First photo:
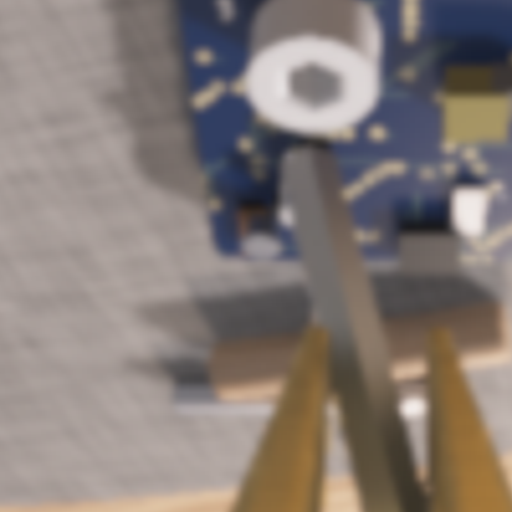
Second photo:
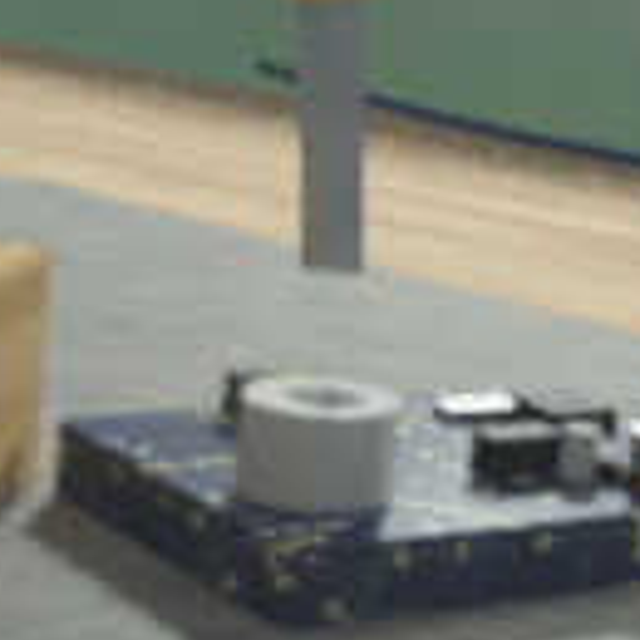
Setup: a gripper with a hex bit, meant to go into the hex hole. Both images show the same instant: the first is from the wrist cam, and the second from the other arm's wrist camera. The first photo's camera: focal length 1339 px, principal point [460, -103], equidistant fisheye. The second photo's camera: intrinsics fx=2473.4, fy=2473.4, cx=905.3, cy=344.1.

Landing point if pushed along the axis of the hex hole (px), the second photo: [322, 396]
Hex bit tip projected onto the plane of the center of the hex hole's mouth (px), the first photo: [313, 86]
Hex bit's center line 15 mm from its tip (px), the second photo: [331, 124]
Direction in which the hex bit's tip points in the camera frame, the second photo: [0.01, 1.00, 0.03]

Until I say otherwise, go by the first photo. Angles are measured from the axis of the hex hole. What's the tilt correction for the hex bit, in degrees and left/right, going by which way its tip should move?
12° right

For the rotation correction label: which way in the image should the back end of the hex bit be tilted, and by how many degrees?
Left, 12°
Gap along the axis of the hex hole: 12.9 mm
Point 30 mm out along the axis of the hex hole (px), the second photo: [349, 106]
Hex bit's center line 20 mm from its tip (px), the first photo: [341, 302]
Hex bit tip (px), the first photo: [308, 164]
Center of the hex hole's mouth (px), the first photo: [312, 86]

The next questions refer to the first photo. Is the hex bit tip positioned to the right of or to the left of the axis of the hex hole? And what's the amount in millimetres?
0.1 mm right
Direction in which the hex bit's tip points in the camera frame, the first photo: [-0.25, -0.60, 0.76]
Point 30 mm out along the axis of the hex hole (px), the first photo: [300, 281]
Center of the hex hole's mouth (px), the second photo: [323, 397]
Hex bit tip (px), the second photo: [333, 272]
